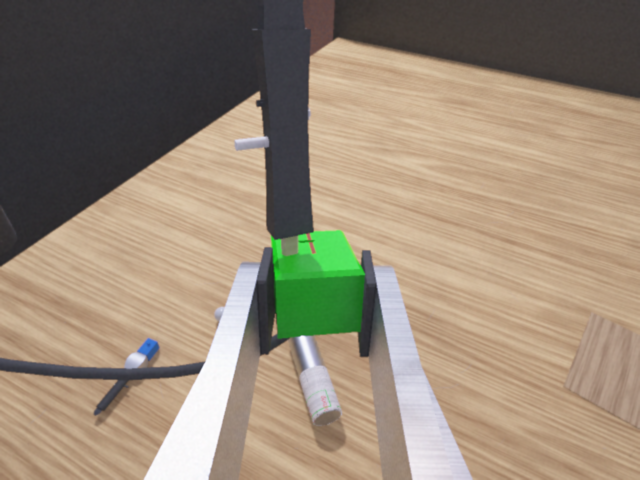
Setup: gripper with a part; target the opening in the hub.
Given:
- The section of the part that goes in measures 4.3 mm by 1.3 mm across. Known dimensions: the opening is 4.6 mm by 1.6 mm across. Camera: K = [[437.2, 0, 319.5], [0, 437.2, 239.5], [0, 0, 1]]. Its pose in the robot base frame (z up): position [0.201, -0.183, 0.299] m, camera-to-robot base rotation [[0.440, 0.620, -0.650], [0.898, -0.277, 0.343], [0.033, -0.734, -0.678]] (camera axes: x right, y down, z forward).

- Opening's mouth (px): [306, 241]
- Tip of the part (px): [291, 253]
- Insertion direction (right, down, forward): [-0.01, 0.92, 0.39]
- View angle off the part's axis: 61°
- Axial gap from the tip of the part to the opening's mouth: 0 mm
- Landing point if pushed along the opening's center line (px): [291, 254]
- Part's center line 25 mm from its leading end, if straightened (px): [289, 147]

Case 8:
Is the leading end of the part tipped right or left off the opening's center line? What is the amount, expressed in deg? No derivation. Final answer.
1° right

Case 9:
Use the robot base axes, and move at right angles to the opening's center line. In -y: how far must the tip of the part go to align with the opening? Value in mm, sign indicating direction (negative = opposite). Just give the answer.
-6

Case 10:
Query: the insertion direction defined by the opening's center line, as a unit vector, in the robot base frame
[0.31, -0.13, -0.94]

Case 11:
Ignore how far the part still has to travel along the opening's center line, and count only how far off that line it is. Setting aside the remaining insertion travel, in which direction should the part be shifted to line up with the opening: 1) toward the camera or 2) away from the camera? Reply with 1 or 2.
2

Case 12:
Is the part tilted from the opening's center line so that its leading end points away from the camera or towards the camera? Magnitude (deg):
4° away

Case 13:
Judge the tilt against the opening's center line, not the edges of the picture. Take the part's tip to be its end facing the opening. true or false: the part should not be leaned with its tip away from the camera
true

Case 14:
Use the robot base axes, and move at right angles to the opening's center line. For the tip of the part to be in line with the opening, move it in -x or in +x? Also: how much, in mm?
5 mm -x

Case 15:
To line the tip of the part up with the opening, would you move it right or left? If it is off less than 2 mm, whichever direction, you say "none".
Right

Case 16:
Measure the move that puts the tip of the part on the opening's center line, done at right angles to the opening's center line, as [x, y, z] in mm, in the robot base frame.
[-5.2, 6.4, -2.6]
